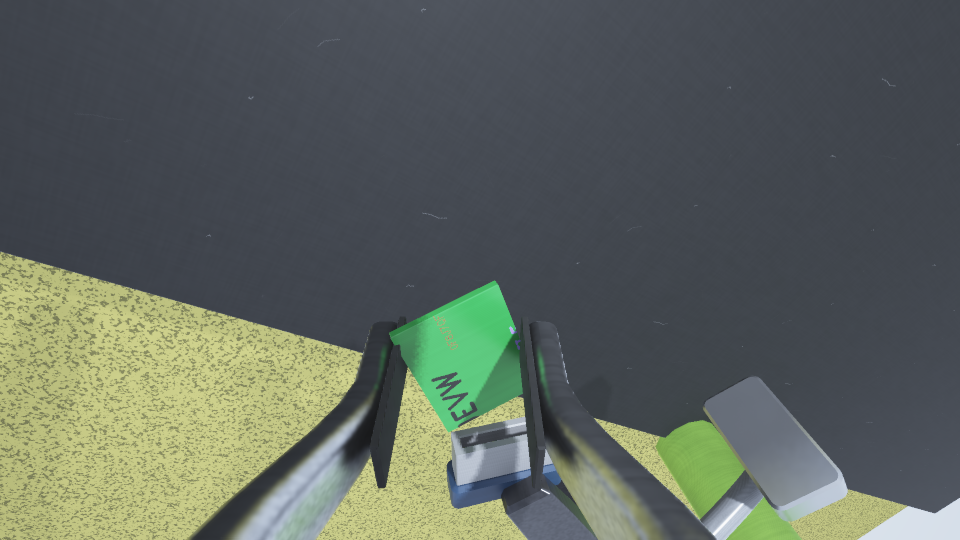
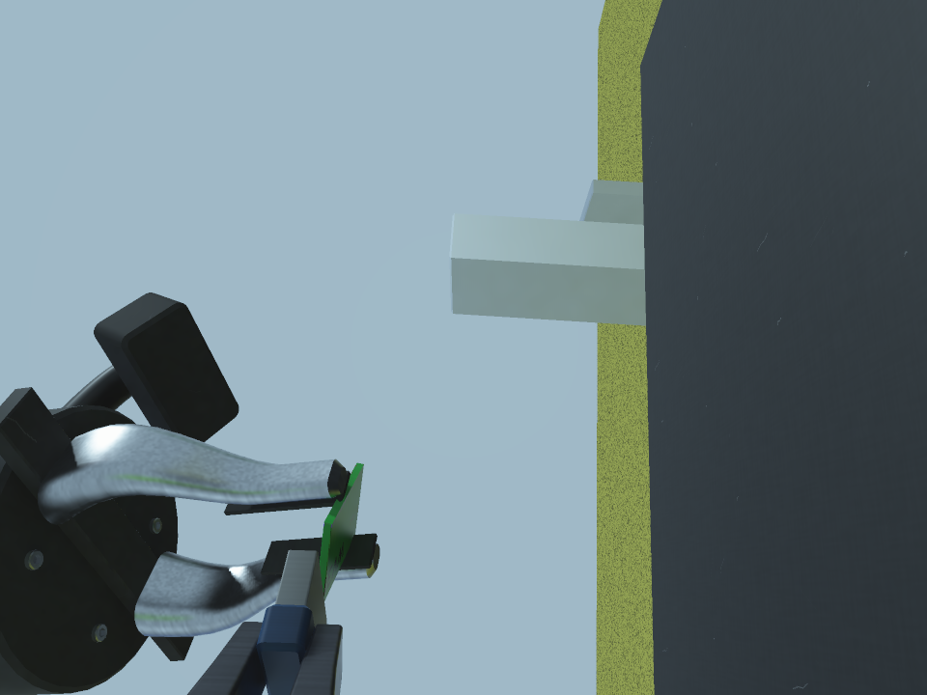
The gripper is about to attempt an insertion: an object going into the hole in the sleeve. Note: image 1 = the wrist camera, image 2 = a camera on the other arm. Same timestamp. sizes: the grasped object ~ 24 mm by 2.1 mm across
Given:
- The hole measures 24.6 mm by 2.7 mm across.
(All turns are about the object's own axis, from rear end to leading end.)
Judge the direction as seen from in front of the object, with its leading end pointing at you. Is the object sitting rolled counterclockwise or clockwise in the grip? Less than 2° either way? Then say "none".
clockwise
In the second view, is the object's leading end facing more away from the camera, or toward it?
toward
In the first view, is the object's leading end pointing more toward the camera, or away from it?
away
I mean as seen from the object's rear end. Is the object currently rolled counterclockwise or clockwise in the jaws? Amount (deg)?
counterclockwise, 19°
